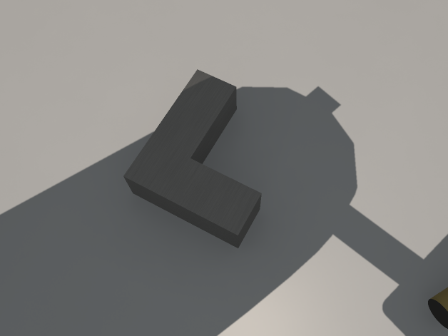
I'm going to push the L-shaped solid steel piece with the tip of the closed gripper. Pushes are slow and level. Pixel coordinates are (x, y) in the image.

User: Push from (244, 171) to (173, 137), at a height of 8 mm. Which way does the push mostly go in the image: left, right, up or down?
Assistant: left

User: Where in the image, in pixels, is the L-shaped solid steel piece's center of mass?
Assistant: (194, 161)

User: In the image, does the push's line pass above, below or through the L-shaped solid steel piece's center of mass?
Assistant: Above it

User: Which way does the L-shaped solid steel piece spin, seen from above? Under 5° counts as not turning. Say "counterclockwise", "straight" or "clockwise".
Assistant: counterclockwise
